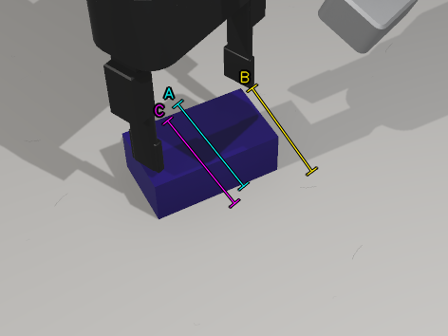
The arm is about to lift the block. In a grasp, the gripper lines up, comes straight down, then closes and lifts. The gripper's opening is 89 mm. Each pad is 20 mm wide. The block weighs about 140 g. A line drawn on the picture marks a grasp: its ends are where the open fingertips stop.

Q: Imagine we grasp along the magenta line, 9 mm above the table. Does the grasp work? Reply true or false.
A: true
